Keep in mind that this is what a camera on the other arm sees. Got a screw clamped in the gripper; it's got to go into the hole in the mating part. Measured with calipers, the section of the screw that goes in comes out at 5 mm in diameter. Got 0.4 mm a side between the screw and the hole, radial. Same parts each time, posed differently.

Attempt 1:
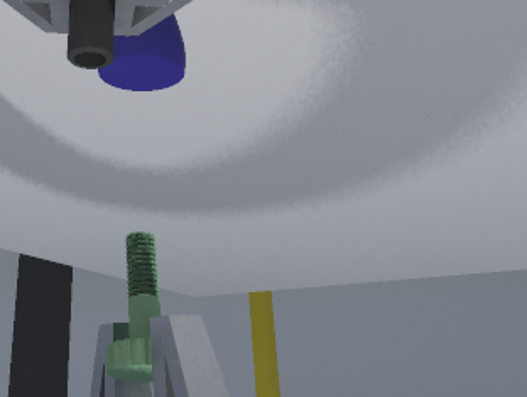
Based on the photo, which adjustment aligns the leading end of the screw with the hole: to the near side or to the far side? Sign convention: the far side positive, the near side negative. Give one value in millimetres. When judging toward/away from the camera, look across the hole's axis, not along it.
-3.5
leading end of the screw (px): (140, 236)

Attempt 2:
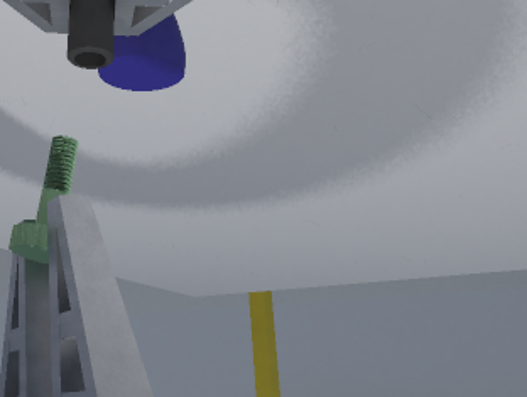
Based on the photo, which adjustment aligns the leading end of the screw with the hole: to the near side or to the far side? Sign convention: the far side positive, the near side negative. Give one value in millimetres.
-6.0
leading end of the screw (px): (65, 140)

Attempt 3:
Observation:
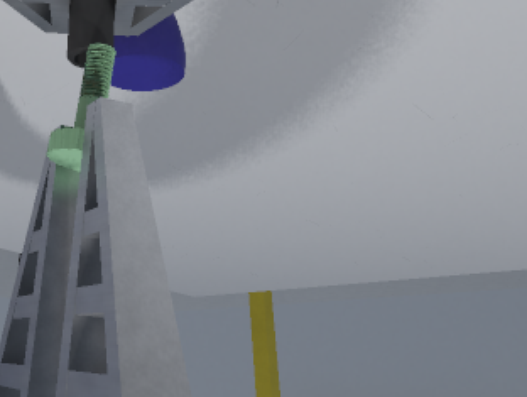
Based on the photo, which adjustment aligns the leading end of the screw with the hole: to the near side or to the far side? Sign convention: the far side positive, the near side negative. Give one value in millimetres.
5.0
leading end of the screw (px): (101, 49)
